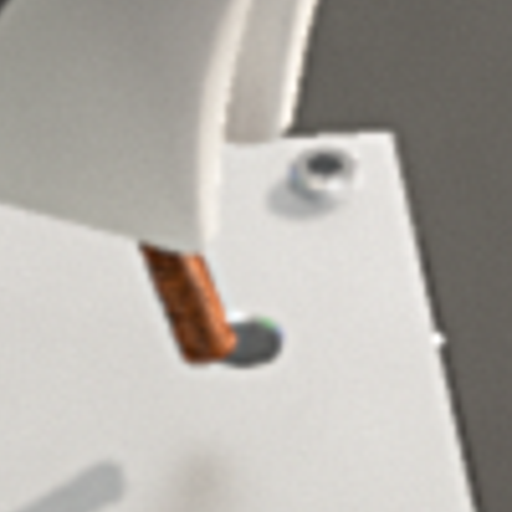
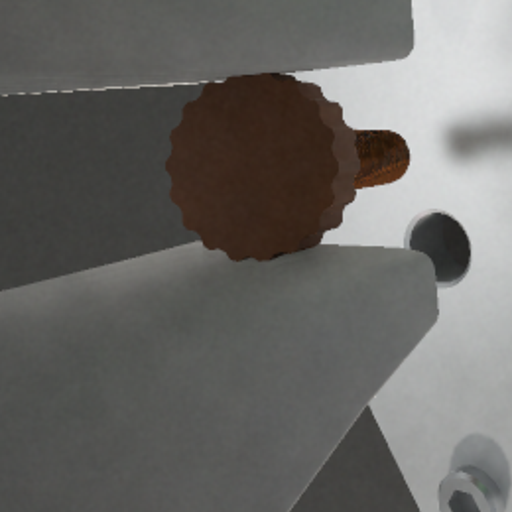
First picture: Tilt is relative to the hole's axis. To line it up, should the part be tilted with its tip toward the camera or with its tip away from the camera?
Tilt it 2° with its tip away from the camera.
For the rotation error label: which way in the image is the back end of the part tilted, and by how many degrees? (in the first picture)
Left, 17°
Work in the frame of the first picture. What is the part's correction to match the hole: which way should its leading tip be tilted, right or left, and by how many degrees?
Left, 17 degrees
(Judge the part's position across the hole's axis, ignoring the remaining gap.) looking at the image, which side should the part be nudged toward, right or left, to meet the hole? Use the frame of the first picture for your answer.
right
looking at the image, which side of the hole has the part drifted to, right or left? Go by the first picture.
left
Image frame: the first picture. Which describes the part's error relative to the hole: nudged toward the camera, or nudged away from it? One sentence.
It's nudged toward the camera.
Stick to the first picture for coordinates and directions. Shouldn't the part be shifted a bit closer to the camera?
No
